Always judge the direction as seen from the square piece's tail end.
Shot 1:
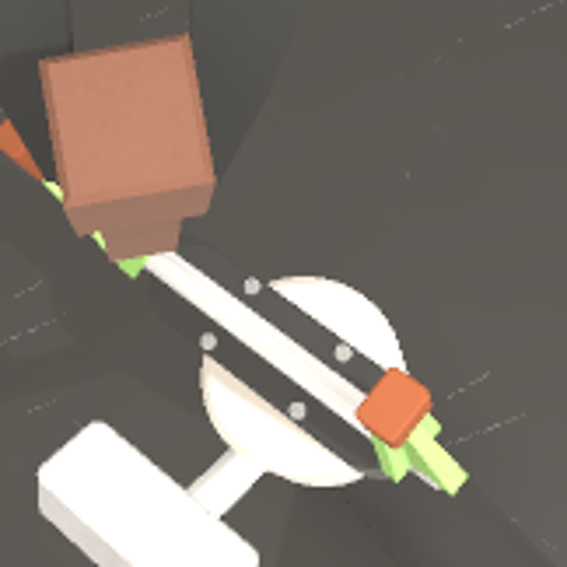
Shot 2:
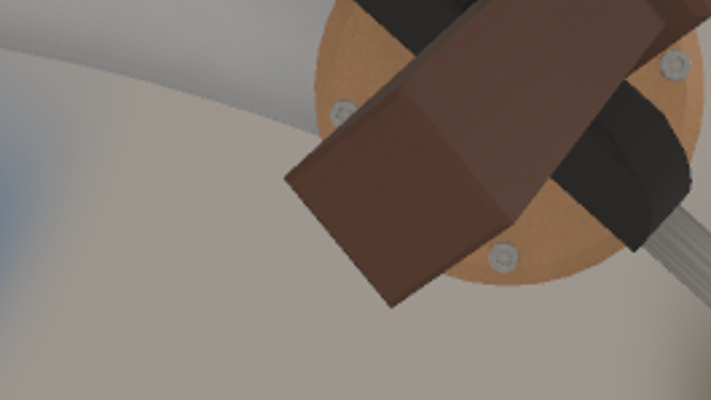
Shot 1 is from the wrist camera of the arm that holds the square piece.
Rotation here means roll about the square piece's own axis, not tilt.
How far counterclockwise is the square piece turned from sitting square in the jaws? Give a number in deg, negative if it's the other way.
11
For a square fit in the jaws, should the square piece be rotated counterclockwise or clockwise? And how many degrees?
clockwise, 11 degrees
